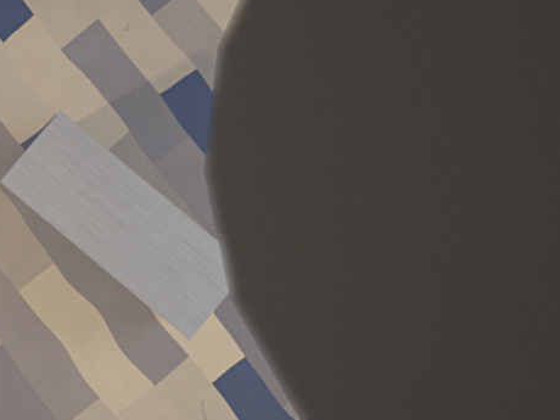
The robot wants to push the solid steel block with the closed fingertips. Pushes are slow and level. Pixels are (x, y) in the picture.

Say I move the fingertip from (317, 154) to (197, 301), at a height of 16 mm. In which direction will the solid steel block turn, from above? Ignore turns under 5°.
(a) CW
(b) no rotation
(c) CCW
a
